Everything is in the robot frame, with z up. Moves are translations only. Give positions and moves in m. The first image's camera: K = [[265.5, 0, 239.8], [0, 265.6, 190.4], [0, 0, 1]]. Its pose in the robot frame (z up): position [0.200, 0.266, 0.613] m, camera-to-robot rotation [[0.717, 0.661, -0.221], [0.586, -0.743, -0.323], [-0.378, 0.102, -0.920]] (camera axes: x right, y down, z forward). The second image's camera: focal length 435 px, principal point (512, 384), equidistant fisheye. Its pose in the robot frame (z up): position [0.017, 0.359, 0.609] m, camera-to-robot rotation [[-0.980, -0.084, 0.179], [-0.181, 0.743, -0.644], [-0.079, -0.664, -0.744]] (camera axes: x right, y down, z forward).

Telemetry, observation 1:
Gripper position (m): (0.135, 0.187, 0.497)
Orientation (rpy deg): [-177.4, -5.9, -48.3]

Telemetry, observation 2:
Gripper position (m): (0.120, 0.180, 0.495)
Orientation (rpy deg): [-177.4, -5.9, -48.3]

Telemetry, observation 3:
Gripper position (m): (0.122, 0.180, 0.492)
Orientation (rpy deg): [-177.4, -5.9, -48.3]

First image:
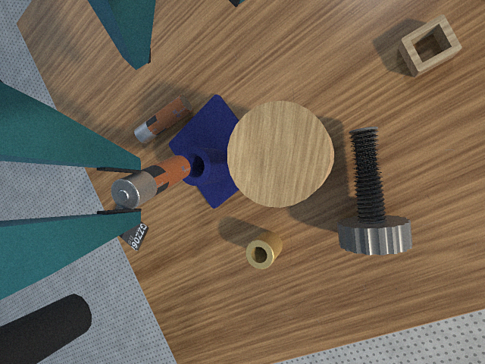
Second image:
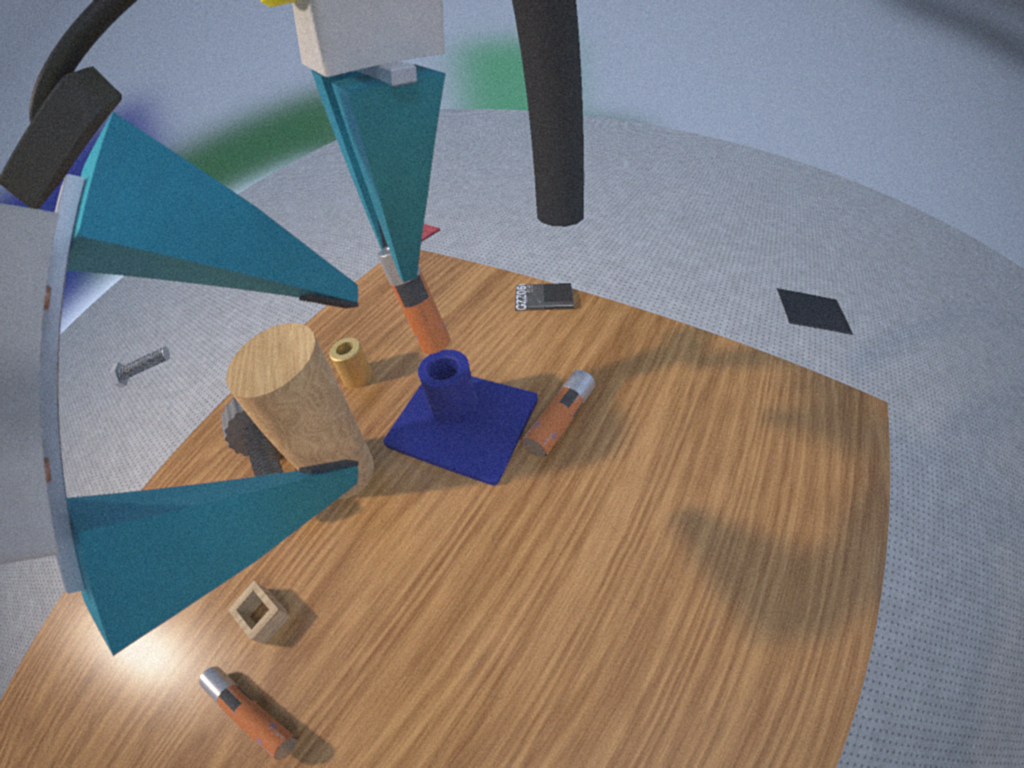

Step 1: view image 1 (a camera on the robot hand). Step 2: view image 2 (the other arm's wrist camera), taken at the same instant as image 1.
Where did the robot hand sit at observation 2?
(0.120, 0.180, 0.495)
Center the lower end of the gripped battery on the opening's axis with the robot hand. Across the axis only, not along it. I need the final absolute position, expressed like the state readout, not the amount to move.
(0.122, 0.180, 0.492)
